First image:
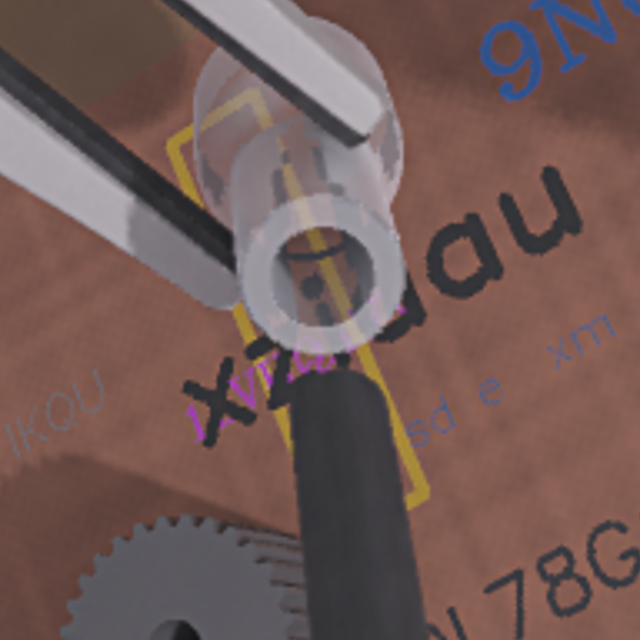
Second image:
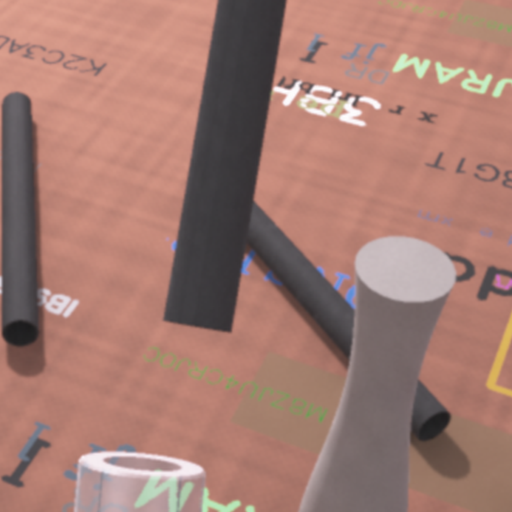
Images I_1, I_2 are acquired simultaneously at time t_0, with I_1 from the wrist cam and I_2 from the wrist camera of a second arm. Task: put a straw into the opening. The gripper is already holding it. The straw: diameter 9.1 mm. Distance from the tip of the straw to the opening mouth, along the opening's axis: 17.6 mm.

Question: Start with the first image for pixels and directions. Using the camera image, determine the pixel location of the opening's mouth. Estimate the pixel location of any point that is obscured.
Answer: (322, 277)
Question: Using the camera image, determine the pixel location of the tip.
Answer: (338, 414)
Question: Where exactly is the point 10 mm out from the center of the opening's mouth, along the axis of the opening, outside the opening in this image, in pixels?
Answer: (328, 310)
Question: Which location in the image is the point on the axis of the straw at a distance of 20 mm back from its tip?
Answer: (353, 521)
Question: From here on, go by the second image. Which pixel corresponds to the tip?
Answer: (197, 326)
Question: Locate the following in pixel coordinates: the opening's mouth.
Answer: (142, 463)
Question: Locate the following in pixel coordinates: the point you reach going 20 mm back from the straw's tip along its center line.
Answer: (222, 176)
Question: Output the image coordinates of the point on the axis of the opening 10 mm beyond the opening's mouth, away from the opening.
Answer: (149, 384)
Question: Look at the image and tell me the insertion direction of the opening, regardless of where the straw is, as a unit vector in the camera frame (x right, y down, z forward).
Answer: [-0.09, 1.00, -0.01]
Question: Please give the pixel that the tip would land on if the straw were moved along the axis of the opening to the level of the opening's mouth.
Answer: (185, 461)
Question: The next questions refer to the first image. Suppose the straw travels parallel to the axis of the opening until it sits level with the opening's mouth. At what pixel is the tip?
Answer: (327, 349)
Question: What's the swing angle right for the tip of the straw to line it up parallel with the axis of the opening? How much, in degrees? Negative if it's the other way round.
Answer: -1
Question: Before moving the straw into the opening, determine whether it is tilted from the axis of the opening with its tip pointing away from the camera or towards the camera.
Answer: Towards
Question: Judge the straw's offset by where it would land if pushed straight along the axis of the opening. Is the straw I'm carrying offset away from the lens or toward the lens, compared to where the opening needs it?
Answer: It's offset away from the lens.
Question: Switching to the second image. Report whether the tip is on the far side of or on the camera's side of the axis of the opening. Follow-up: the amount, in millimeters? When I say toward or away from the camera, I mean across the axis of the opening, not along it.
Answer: 4.9 mm to the far side
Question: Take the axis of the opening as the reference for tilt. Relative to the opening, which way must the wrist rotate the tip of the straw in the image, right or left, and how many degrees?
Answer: Right, 5 degrees
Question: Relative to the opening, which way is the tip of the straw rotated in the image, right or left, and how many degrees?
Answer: Left, 5 degrees
